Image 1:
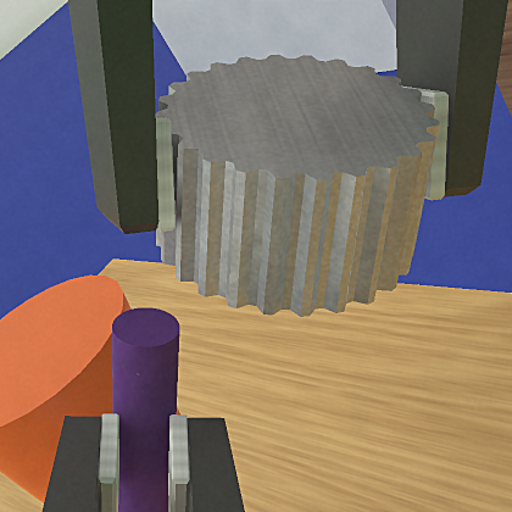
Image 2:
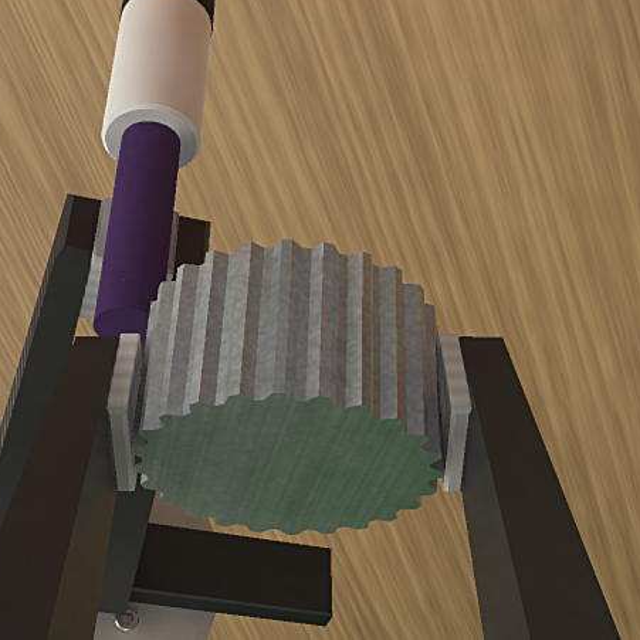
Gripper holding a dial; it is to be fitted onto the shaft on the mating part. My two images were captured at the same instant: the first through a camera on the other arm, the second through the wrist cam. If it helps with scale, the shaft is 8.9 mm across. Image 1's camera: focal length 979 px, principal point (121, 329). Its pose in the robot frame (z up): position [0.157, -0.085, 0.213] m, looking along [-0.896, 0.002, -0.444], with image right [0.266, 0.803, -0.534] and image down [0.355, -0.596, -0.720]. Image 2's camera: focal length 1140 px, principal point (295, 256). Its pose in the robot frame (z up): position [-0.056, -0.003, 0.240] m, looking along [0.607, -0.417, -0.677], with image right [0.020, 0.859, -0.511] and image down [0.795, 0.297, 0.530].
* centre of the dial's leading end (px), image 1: (282, 239)
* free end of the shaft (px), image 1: (145, 326)
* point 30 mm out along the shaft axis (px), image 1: (149, 112)
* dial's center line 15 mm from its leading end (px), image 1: (292, 142)
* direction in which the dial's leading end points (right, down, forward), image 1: [0.02, 0.78, 0.62]
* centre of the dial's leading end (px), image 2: (293, 327)
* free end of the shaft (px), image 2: (127, 328)
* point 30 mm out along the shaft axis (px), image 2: (99, 539)
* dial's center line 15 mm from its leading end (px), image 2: (288, 435)
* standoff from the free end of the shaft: 5 mm
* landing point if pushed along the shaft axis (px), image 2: (294, 292)
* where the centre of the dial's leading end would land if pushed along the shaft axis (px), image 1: (279, 272)

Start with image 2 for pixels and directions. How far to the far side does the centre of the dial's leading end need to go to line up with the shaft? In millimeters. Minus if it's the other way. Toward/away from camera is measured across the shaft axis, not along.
10

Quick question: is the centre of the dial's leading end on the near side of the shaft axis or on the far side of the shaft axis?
near side

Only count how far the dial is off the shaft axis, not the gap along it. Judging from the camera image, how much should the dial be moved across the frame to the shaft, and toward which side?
21 mm toward the left

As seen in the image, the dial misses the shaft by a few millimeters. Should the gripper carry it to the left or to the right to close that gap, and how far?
To the left, 21 mm

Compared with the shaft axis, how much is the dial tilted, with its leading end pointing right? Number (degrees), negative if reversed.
1

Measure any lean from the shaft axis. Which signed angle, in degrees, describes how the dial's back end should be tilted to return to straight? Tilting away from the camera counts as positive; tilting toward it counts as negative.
-3°

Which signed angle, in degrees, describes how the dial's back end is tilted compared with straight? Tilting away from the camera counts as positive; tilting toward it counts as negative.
+3°
